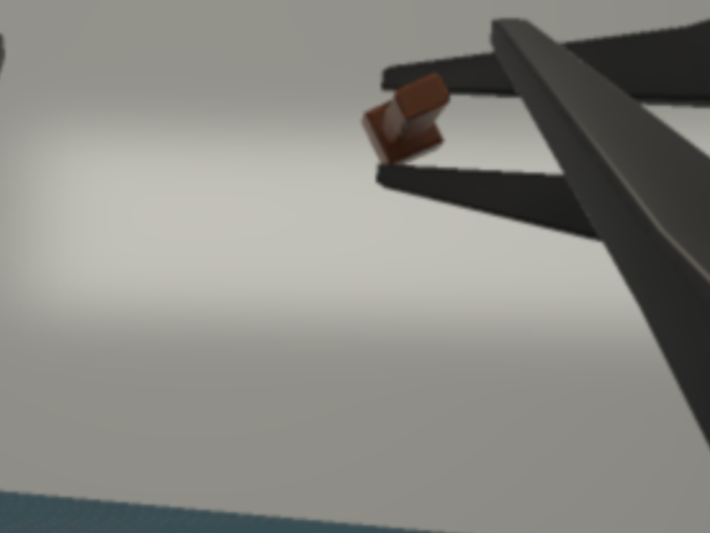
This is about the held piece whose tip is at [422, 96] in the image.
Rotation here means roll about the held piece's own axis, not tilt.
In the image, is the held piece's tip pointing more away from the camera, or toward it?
toward

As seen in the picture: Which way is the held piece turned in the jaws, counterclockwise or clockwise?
counterclockwise

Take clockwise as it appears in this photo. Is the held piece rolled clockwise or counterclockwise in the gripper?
counterclockwise
